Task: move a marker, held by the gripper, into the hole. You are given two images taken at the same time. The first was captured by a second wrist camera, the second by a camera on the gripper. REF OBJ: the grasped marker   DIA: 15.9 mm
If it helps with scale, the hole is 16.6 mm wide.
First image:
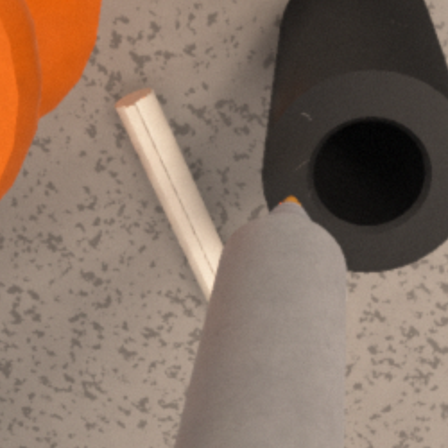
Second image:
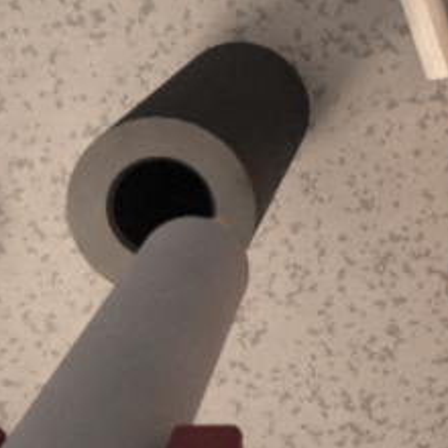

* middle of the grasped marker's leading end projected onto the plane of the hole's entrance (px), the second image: (228, 207)
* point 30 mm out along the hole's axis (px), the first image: (378, 272)
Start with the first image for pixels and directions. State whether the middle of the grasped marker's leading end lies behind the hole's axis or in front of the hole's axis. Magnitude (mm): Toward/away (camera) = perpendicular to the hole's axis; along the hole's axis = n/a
0.3 mm behind
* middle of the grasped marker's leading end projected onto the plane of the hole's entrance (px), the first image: (292, 181)
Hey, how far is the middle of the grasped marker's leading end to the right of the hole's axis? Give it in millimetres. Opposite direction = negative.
-11.3
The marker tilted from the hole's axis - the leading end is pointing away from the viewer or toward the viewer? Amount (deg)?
0 deg
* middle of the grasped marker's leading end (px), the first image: (291, 201)
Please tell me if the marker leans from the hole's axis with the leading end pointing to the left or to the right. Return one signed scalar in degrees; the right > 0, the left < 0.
2
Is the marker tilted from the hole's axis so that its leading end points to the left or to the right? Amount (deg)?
2 deg right
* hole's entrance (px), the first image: (369, 177)
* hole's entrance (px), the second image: (160, 209)
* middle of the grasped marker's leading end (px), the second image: (219, 222)
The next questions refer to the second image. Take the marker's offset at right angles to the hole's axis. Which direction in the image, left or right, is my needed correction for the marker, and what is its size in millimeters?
Left, 11.3 mm
